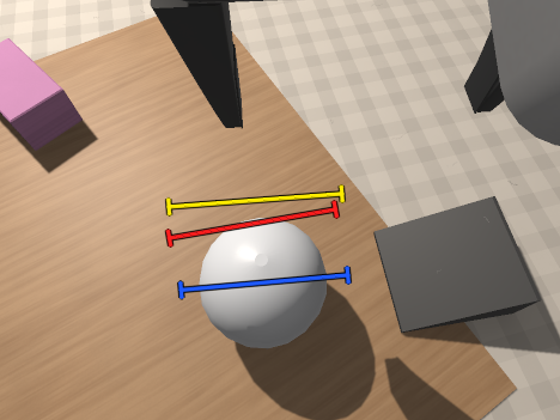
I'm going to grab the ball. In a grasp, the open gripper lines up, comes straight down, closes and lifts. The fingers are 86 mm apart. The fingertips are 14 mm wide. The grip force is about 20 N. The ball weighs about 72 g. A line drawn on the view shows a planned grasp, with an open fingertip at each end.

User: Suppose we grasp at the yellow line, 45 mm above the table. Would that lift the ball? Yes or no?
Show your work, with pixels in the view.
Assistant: Open fingertips: (168, 206) and (341, 193)
Way in: clear.
Between the pads: nothing. They close 4 mm to the side of it.
Answer: No
